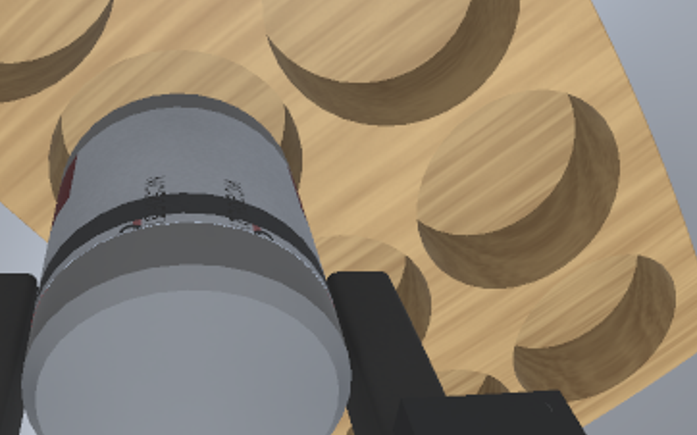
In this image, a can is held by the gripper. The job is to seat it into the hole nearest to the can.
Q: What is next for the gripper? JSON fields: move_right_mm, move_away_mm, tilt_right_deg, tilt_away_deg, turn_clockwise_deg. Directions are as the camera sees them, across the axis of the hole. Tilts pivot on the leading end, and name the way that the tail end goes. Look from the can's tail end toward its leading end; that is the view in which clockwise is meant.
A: {"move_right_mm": 0.1, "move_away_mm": -1.2, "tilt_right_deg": 0, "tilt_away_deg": 0, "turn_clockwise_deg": 0}
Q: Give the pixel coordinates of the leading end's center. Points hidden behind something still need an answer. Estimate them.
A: (176, 196)
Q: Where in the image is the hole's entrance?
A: (175, 171)
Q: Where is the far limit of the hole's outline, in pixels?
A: (180, 274)
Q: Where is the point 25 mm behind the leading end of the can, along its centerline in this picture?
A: (181, 277)
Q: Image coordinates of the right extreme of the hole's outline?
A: (302, 165)
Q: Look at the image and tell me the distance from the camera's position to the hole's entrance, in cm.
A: 14.3 cm
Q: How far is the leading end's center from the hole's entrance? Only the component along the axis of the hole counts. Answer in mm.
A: 7.7 mm
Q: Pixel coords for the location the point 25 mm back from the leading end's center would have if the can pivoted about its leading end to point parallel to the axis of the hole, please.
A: (180, 277)
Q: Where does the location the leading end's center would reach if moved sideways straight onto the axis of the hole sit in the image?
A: (176, 190)
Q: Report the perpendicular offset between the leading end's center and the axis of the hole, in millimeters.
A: 1.2
